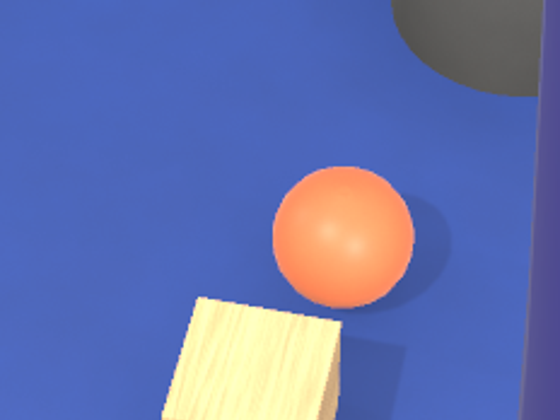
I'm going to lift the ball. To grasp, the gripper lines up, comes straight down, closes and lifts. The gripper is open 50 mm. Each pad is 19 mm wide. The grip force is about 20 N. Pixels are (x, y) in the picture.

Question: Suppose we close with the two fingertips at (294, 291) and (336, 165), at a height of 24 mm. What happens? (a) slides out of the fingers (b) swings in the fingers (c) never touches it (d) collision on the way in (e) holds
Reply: e
